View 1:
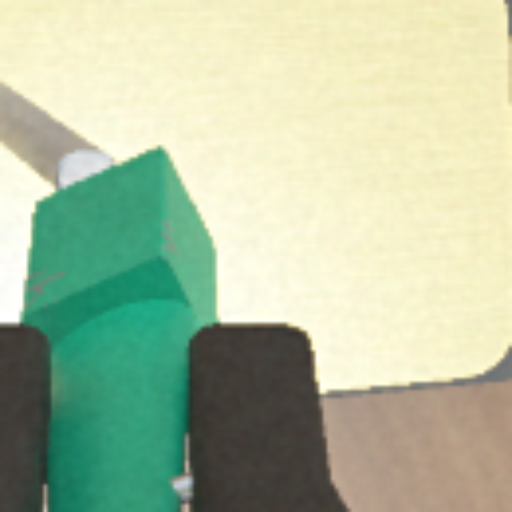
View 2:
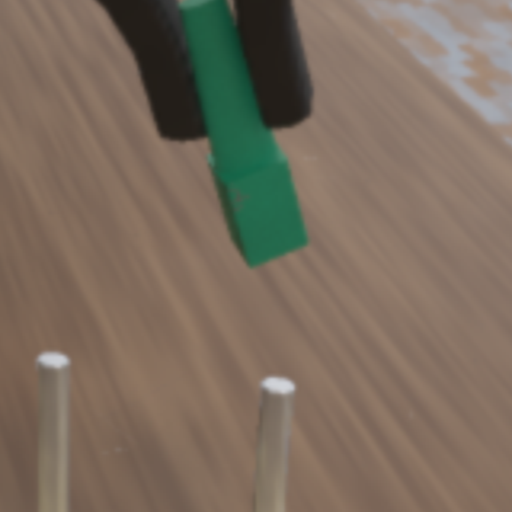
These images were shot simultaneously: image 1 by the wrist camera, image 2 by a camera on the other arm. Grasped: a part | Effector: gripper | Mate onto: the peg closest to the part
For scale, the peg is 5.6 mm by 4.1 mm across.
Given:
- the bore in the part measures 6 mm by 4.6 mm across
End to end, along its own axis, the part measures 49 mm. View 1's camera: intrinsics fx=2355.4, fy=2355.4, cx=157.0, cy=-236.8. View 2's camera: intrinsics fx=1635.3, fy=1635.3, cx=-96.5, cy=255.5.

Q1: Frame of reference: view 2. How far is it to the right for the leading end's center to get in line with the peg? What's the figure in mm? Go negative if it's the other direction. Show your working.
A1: Leading end at (270, 242), peg at (277, 384)
Gap along the axis ≈ 26.9 mm
Pushed straight on, it lands at (260, 378)
Its miss has a component of 17.8 px to the left
Scale that way ≈ 5.95 px/mm
Offset = 17.8 / 5.95 = 3.0 mm
Final answer: 3.0
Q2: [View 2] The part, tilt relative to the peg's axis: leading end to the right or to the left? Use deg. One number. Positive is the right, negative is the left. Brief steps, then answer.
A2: Leading end at (270, 242)
30 mm back along its center line: (229, 99)
If it were straight, that would be at (281, 73)
The difference has a component of 49.3 px to the left
At about 6.59 px/mm, that's 49.3 / 6.59 = 7.5 mm
Its tail end leans asin(7.5 / 30) = 14° that way, so its leading end points to the right
Final answer: 14
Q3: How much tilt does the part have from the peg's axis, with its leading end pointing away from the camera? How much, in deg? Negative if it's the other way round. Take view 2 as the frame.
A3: 14
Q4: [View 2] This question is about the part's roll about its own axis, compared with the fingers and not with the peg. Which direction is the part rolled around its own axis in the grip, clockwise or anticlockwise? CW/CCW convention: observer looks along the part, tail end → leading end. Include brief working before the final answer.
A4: Across its leading end, its midline runs from (239, 254) to (300, 229)
Square in the fingers, that would run from (237, 245) to (302, 238)
So it's rolled about 26° anticlockwise
Final answer: anticlockwise
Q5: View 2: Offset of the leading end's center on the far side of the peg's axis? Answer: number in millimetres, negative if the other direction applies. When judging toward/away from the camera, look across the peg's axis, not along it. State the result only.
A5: 1.2
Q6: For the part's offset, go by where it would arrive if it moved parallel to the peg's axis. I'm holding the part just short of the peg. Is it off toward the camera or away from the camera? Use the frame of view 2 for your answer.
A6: It's off away from the camera.
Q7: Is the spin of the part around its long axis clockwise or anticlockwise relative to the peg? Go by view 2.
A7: anticlockwise
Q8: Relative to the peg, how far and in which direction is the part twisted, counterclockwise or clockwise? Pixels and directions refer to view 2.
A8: It's twisted 26° counterclockwise.
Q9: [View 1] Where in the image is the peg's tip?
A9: (88, 176)
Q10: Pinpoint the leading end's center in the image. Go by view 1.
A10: (124, 224)
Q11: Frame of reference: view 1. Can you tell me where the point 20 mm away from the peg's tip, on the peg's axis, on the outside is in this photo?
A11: (143, 219)
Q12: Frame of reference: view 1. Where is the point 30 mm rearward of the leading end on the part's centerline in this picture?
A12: (117, 438)
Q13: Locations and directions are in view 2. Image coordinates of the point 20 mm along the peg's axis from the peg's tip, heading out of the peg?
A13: (285, 283)
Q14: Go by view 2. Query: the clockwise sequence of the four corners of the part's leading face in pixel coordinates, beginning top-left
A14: (230, 239), (289, 214), (311, 245), (250, 270)
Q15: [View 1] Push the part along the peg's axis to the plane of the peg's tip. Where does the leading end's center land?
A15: (52, 166)
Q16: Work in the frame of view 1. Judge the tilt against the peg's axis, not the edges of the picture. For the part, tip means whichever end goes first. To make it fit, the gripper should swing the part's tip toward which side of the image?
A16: Left
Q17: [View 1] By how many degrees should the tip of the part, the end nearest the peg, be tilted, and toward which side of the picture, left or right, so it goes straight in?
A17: 13° to the left
